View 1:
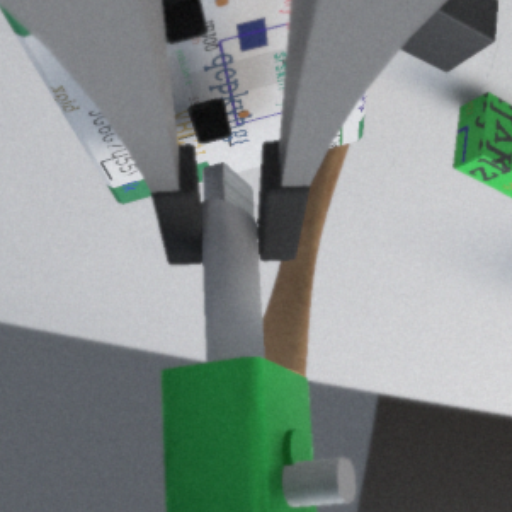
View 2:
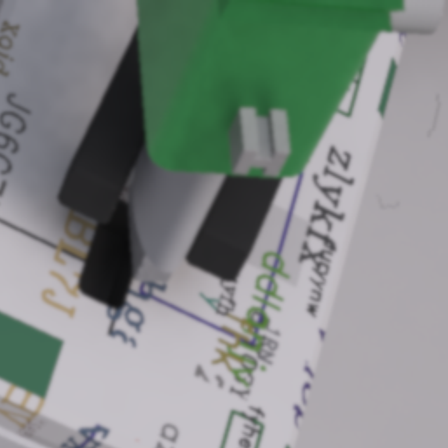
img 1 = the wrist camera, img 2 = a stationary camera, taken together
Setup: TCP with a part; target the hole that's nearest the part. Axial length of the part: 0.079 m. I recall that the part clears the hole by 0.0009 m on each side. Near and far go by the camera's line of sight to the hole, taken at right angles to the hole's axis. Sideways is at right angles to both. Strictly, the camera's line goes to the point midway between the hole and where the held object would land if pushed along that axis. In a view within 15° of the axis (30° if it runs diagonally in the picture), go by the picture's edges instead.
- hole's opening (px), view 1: (210, 122)
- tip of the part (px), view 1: (228, 177)
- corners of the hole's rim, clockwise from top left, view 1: (188, 106), (221, 97), (230, 136), (200, 144)
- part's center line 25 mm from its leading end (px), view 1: (234, 315)
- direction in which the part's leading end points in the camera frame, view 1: [-0.06, -0.96, 0.27]
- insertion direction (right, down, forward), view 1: [-0.26, -0.93, 0.26]
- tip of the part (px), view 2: (147, 237)
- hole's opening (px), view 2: (114, 252)
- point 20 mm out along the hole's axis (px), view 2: (183, 184)
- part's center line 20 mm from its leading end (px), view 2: (187, 150)
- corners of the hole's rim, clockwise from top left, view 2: (108, 195), (150, 215), (120, 310), (77, 290)
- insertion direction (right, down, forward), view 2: [-0.43, 0.30, 0.85]
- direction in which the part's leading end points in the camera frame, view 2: [-0.25, 0.38, 0.89]
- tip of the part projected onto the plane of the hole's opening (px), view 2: (112, 271)
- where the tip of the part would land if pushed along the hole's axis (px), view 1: (215, 128)
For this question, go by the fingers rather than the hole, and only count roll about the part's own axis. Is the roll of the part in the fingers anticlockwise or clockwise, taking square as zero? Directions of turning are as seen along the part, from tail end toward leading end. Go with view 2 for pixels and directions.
anticlockwise
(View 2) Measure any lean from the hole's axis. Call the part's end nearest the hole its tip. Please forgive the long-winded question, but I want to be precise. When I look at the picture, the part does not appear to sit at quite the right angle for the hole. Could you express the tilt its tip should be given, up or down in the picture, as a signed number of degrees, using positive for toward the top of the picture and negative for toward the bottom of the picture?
+11°
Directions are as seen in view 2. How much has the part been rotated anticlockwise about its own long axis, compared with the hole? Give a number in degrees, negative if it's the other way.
19
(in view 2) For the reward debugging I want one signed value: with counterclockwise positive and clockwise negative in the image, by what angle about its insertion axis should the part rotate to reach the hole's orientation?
-19°
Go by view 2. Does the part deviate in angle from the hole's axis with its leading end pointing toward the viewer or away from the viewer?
away
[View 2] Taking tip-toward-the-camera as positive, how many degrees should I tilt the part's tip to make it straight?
4 degrees
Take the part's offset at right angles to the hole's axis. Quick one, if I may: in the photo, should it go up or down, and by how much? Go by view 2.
Up, 1 mm
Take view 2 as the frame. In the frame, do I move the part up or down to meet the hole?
up
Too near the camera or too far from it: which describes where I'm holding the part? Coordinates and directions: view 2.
Too near the camera.
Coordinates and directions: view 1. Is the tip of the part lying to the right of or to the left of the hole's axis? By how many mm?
1 mm right
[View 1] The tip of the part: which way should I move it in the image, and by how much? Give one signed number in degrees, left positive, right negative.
12°
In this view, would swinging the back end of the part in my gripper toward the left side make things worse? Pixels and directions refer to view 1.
Yes
